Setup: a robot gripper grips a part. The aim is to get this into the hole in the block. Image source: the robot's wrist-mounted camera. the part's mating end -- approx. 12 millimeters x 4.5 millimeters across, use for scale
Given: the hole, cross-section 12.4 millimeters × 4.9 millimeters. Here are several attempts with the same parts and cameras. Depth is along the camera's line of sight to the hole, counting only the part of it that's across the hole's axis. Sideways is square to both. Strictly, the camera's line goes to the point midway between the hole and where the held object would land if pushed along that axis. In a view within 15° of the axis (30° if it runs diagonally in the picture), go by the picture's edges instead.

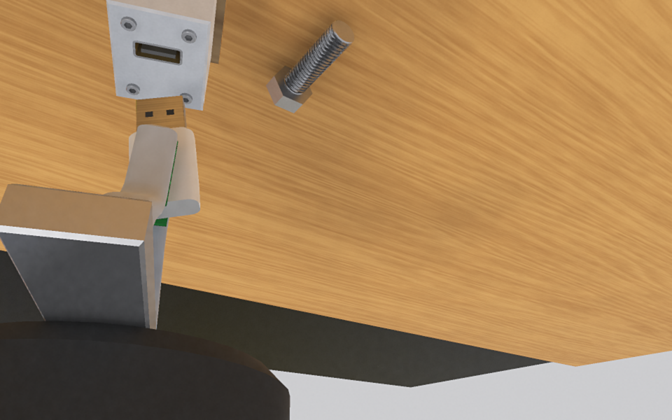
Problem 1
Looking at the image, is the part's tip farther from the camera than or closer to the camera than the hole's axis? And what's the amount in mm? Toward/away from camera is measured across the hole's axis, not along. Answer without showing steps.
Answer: 2.0 mm closer

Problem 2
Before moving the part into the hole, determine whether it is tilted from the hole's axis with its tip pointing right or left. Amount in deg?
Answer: 11° left

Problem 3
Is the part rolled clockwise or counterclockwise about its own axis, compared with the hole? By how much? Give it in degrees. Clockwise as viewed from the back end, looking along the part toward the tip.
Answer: 11° counterclockwise

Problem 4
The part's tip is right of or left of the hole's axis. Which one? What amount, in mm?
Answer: 3.6 mm right

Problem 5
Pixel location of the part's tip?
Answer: x=160, y=102

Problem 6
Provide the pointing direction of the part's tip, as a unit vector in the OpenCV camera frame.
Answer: [-0.20, -0.85, 0.48]

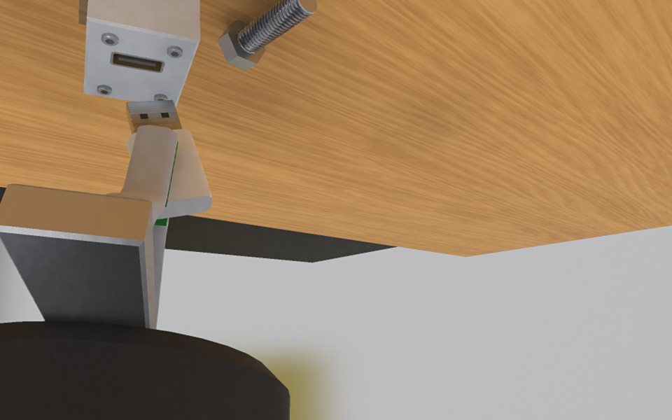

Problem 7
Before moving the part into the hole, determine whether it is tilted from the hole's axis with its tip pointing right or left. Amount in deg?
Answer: 13° left

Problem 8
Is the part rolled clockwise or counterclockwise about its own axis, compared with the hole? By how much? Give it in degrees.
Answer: 4° counterclockwise

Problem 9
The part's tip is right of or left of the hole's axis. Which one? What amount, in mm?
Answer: 3.4 mm right

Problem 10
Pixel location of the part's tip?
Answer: x=149, y=106

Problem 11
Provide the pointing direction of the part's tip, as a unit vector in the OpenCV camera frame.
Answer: [-0.38, -0.81, 0.45]

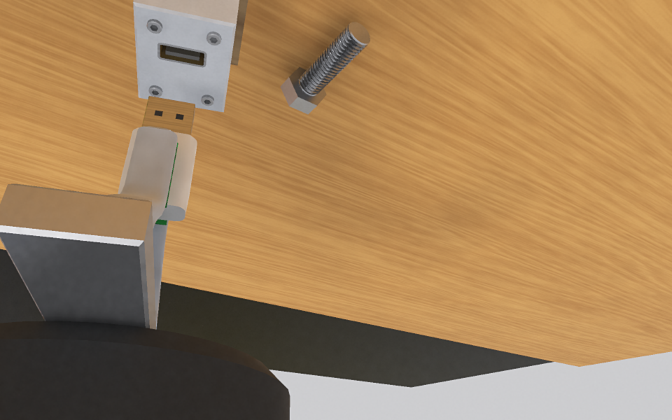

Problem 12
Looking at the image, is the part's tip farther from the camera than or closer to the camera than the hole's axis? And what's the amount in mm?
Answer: 0.0 mm

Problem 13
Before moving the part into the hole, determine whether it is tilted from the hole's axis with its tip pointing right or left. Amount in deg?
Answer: 0°

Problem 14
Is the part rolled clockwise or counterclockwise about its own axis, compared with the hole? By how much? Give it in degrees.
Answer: 0°

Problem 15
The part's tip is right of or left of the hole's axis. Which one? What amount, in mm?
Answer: 0.0 mm

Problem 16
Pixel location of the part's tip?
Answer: x=172, y=105

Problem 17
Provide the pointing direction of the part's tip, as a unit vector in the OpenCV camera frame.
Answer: [-0.02, -0.85, 0.53]

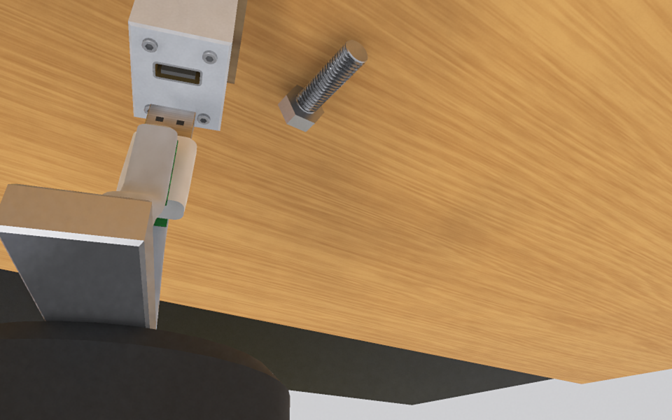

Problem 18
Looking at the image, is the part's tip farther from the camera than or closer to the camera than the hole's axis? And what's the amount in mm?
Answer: 1.4 mm farther

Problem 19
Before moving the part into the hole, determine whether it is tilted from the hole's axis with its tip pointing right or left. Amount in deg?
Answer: 2° right

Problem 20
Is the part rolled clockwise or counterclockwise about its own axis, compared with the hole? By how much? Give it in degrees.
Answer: 0°

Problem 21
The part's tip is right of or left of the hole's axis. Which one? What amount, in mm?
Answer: 1.0 mm right

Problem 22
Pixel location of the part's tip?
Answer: x=173, y=113

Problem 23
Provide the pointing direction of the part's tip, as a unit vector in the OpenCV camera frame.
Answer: [-0.04, -0.77, 0.64]

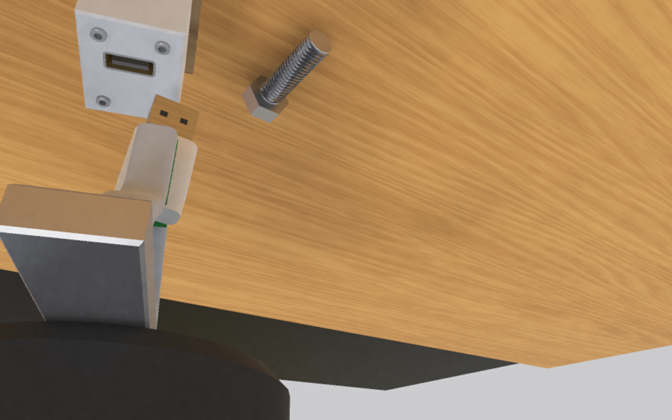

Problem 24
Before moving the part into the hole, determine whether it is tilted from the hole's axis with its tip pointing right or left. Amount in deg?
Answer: 5° right

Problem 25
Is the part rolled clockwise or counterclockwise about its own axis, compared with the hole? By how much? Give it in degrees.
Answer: 13° clockwise

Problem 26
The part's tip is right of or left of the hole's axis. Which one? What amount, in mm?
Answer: 13.6 mm right

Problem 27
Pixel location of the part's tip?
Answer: x=175, y=107

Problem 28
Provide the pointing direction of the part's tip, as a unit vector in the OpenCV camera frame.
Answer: [0.03, -0.83, 0.56]

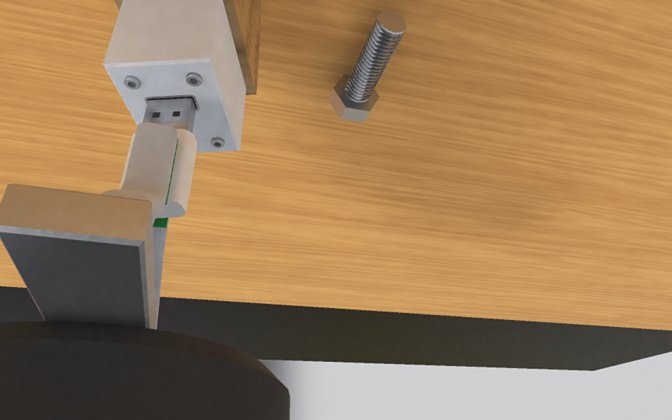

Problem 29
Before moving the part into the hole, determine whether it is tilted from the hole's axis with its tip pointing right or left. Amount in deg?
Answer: 0°

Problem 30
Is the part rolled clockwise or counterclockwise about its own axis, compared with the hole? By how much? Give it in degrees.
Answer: 0°

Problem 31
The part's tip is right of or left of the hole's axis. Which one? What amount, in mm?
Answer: 0.0 mm

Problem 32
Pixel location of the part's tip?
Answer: x=172, y=104

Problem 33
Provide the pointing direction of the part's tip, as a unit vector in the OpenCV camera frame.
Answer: [-0.02, -0.85, 0.53]

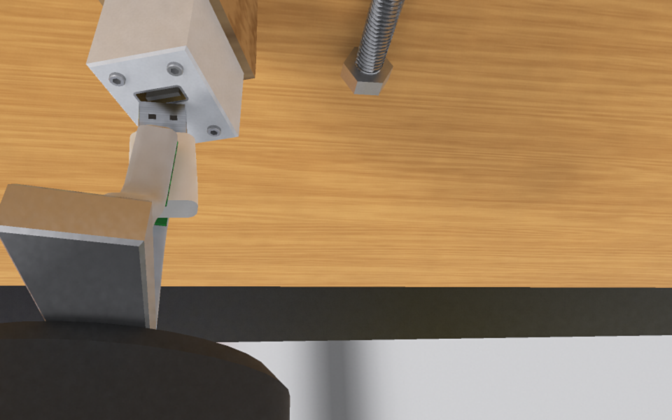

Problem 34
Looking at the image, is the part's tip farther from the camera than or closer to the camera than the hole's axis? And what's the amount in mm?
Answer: 2.3 mm farther

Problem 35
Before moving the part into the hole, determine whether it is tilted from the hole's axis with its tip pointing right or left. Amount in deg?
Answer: 7° left

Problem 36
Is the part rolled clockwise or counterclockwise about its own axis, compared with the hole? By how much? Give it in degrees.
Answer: 28° clockwise

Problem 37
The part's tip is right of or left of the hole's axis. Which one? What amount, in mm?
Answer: 0.9 mm right

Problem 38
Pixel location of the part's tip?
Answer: x=162, y=108

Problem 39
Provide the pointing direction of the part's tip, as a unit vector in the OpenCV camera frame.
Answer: [-0.20, -0.81, 0.55]

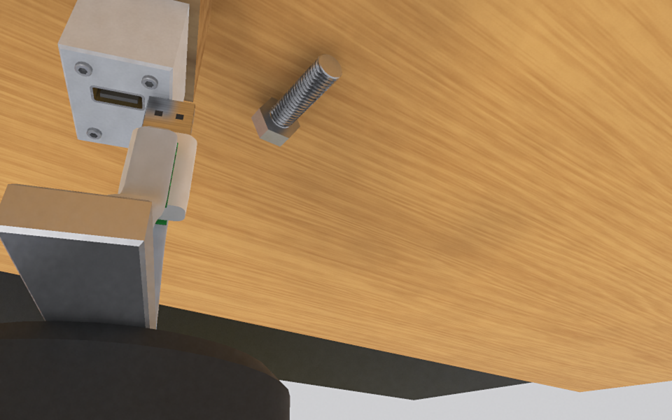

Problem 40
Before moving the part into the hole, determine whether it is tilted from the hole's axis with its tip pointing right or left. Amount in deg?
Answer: 2° left

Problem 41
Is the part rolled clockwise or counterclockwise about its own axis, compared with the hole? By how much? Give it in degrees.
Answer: 0°

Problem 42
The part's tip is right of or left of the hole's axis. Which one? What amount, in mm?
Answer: 13.4 mm right

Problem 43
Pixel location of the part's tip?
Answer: x=172, y=105

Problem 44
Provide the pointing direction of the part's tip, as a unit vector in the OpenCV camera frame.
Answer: [-0.02, -0.85, 0.53]
